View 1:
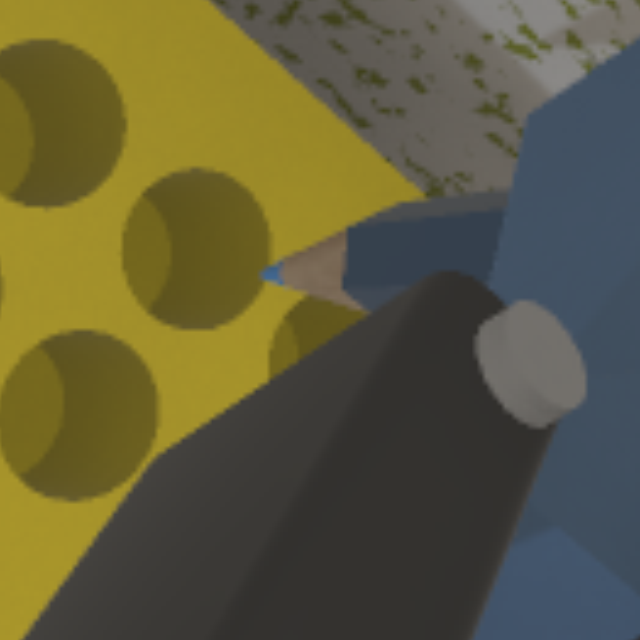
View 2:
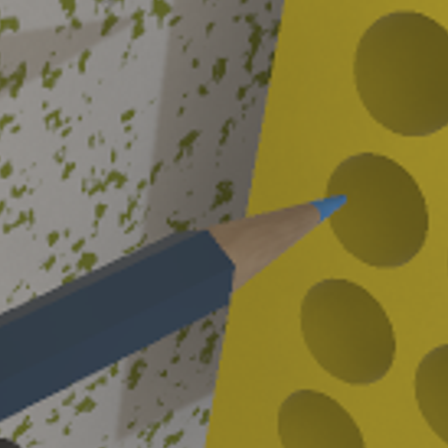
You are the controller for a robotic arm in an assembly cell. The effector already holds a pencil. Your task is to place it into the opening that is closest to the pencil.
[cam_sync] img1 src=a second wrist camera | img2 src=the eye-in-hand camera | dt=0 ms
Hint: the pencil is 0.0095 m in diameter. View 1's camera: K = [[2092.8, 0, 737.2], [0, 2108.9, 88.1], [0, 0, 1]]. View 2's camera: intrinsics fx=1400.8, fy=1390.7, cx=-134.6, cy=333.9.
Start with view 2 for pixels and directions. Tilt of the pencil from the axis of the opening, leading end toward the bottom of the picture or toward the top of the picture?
up
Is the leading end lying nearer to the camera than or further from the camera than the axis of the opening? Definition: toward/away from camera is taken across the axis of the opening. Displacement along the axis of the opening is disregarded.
nearer
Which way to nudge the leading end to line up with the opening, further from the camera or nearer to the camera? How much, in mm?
3 mm further
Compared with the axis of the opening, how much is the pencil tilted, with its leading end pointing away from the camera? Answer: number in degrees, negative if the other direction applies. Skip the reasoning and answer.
-1
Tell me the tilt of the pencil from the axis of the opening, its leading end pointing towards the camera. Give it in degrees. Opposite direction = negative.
+1
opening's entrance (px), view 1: (198, 249)
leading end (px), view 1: (266, 274)
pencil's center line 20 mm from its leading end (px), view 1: (377, 265)
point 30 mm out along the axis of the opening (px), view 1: (371, 239)
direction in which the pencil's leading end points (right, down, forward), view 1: [-0.61, 0.10, 0.79]
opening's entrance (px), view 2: (375, 211)
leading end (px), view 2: (343, 198)
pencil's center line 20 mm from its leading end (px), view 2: (218, 259)
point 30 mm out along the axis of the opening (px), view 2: (192, 294)
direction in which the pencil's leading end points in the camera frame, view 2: [0.81, -0.37, 0.46]
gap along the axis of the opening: 7 mm
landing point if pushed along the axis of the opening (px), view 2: (381, 181)
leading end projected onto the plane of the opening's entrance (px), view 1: (231, 275)
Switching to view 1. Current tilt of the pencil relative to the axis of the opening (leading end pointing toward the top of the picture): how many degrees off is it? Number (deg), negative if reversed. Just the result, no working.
-1
